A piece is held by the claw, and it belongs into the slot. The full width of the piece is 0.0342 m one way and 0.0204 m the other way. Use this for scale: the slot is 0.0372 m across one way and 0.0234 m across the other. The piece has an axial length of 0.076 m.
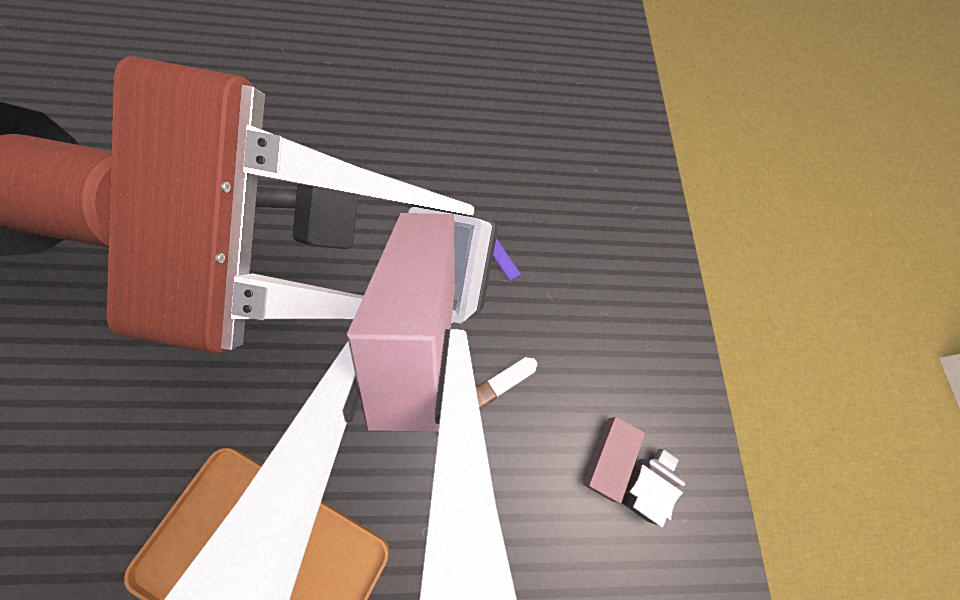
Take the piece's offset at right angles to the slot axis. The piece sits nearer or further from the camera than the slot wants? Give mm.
Nearer, 2 mm.
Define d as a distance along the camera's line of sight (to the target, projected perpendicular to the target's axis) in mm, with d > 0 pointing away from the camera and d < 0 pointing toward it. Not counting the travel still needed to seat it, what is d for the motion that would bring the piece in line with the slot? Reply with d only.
2
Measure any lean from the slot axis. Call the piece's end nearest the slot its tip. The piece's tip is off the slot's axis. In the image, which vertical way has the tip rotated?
Up
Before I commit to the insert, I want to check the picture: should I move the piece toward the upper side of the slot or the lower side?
Move it toward the lower side in the picture.
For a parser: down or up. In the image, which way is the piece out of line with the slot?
up
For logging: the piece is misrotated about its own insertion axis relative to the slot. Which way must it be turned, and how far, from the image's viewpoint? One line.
clockwise 6.9 degrees
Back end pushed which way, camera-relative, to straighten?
Away from the camera.
